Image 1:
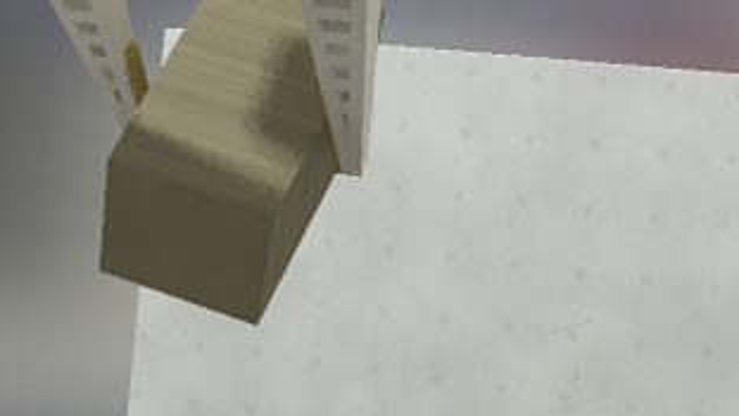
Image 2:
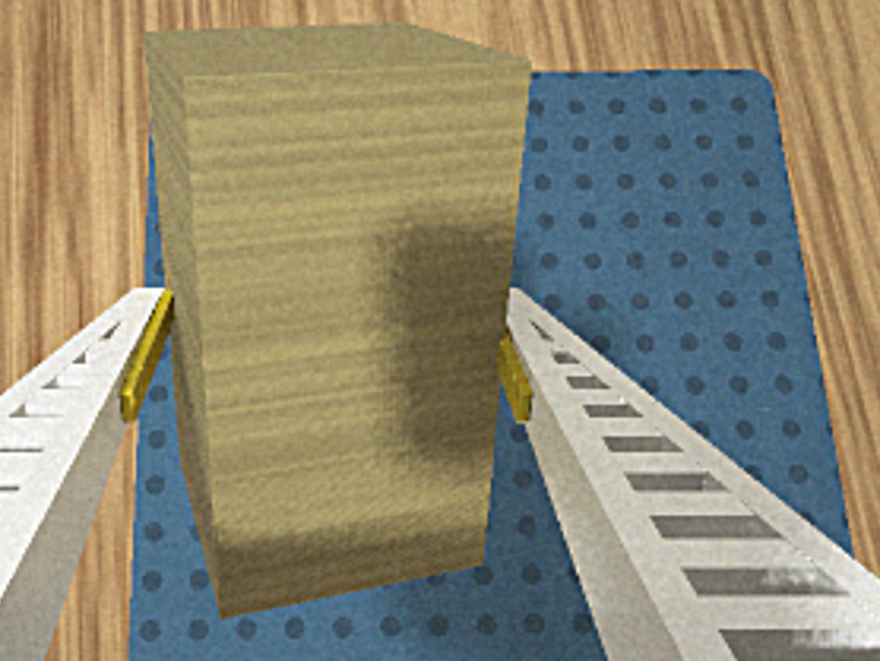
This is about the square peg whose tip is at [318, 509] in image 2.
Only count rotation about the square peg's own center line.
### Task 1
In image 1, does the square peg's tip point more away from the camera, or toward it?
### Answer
toward

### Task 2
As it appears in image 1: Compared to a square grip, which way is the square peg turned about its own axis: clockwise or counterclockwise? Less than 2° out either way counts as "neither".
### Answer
clockwise

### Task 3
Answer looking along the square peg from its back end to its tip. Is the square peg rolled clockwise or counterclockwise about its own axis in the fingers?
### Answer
counterclockwise

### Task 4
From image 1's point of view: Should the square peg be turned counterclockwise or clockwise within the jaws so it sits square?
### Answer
counterclockwise
